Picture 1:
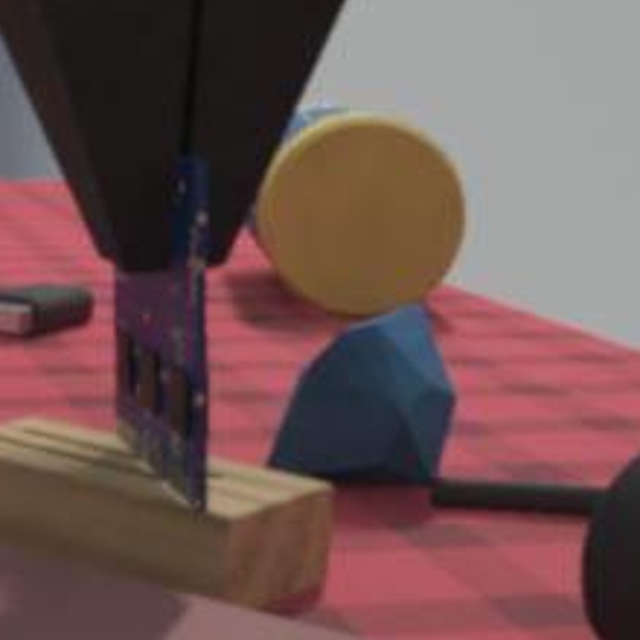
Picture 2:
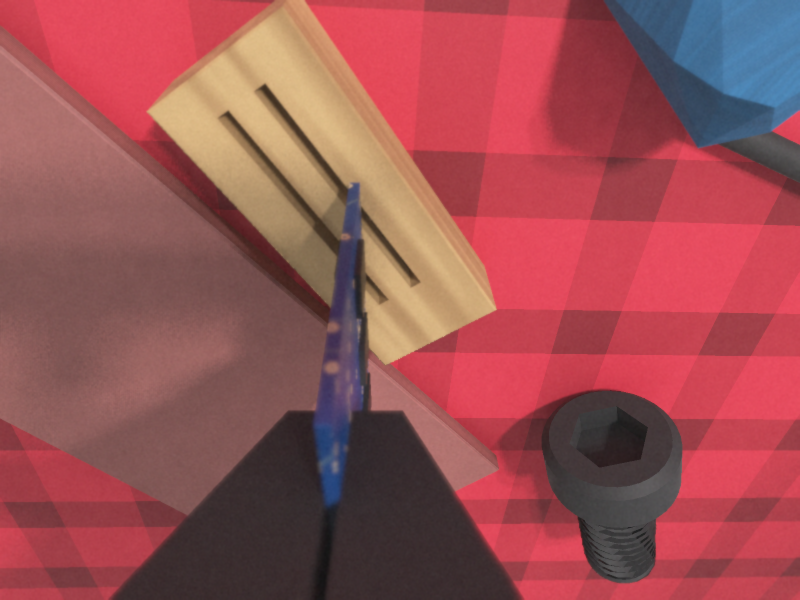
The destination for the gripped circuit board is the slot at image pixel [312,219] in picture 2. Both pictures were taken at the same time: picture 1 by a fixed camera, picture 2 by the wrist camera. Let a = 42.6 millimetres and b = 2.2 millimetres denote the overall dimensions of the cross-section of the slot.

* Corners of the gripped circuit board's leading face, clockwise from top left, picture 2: (349, 183), (359, 183), (368, 370), (360, 370)
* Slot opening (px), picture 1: (88, 460)
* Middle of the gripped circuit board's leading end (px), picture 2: (360, 288)
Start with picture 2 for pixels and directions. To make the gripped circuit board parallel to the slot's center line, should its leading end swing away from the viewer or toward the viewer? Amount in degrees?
Away, 1 deg
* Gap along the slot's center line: 1.4 mm
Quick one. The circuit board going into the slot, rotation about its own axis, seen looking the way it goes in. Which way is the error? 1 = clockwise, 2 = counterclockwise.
1
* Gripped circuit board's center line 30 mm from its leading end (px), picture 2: (348, 419)
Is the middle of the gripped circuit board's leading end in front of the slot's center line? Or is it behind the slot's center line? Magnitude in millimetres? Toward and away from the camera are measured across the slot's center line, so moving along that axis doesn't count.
Behind, 12.5 mm
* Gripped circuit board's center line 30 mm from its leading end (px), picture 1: (155, 275)
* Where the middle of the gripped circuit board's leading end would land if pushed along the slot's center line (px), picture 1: (157, 480)
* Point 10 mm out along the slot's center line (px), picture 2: (307, 252)
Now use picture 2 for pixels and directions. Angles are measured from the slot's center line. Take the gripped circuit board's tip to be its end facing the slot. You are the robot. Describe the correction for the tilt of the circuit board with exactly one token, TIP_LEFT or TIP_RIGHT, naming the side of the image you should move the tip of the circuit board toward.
TIP_LEFT
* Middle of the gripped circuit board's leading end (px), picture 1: (158, 471)
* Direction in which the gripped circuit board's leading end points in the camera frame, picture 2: [0.00, -0.62, 0.78]
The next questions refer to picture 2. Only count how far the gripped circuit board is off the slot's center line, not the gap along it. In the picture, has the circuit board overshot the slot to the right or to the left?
It has overshot to the right.
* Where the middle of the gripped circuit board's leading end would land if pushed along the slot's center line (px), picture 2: (360, 284)
